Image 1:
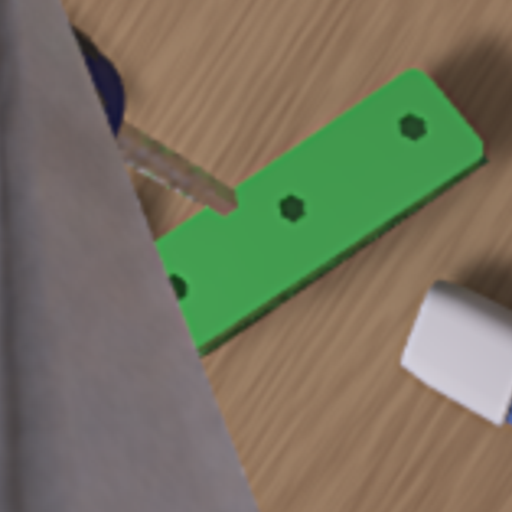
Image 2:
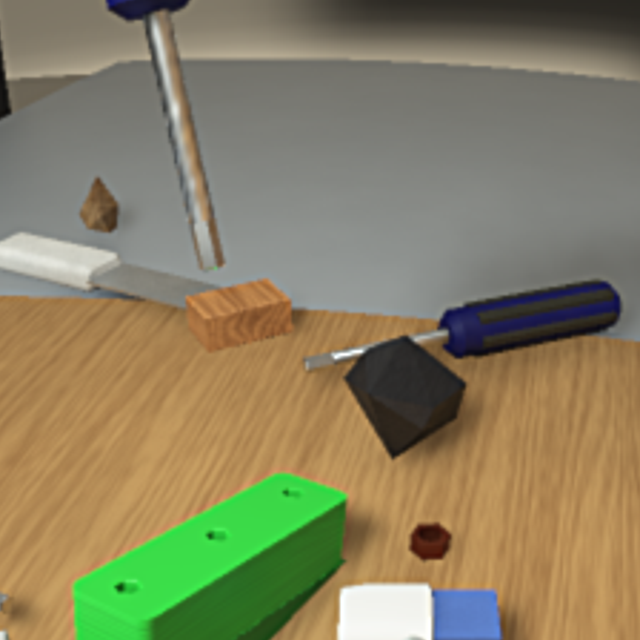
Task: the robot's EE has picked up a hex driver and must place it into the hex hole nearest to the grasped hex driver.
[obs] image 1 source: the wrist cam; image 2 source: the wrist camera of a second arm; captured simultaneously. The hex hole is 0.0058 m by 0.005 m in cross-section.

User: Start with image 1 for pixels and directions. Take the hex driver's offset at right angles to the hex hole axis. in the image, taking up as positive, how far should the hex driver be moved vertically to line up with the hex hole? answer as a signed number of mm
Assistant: +2.6 mm
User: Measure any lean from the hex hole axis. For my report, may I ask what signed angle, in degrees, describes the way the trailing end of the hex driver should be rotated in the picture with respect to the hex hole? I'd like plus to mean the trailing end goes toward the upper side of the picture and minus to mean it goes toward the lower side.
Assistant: -9°
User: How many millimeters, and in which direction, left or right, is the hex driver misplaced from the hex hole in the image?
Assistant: 5.0 mm, left
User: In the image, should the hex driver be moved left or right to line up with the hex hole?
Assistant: Right
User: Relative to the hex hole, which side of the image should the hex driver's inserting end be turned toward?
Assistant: Left
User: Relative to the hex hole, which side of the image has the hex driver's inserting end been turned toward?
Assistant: Right
